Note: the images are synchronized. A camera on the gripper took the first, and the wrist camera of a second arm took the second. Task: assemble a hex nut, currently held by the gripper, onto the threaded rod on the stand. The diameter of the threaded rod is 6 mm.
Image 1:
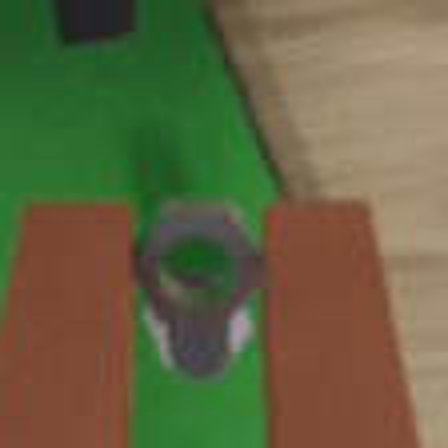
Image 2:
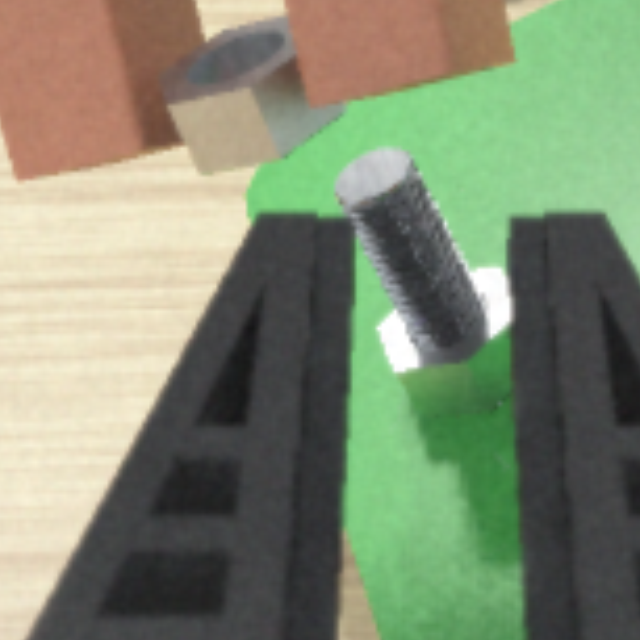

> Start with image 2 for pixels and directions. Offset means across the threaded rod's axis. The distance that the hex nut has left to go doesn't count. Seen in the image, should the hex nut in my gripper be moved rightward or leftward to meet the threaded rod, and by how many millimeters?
Rightward, 5 mm

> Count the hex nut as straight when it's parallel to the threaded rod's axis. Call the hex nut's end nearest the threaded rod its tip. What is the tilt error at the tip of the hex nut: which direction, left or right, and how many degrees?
Left, 4°

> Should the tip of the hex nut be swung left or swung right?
It should be swung right.

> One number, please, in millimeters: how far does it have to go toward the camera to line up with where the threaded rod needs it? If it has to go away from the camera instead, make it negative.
-10 mm

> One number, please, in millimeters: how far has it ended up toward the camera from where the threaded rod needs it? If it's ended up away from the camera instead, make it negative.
+10 mm

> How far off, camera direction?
10 mm too close to the camera.

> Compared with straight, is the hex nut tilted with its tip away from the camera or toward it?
It's tilted with its tip toward the camera.
